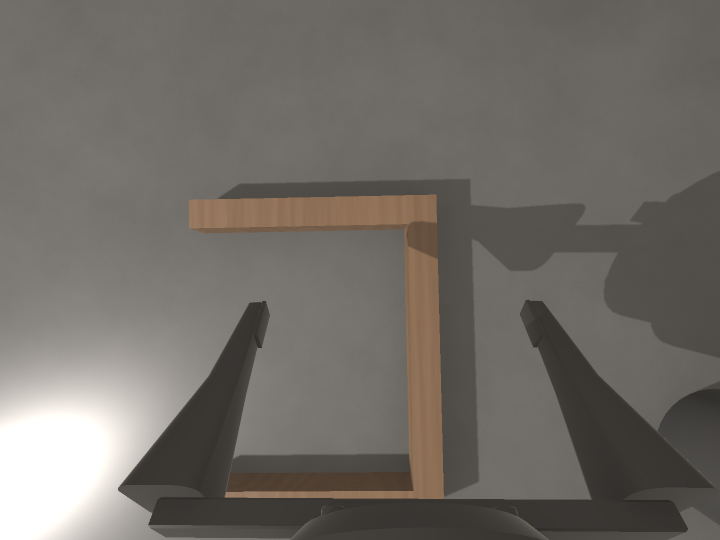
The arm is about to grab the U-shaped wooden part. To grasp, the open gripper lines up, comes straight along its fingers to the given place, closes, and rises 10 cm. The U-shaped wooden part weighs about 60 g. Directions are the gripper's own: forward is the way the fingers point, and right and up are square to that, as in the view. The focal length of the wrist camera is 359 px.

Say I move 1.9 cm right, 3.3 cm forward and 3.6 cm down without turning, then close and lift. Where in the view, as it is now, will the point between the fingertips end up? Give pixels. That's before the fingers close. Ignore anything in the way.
(425, 305)

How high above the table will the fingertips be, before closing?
1.7 cm

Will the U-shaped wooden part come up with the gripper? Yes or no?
Yes

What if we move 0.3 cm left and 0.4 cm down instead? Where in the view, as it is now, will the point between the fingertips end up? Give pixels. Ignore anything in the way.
(384, 314)

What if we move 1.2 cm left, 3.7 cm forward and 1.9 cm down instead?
(363, 274)
